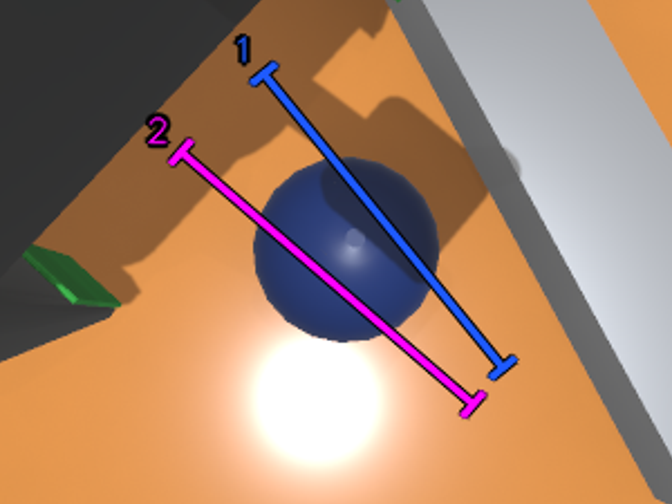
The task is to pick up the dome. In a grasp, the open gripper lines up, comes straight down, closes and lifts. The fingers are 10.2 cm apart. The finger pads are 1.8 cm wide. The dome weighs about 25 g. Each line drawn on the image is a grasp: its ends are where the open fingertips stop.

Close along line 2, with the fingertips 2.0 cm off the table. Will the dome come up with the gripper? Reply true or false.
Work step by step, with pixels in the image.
Open fingertips: (181, 152) and (473, 404)
Way in: clear.
The fingers overlap it by 0.7 cm from their tips.
They meet a corner or a slope.
That's too steep for friction to hold.
Answer: false
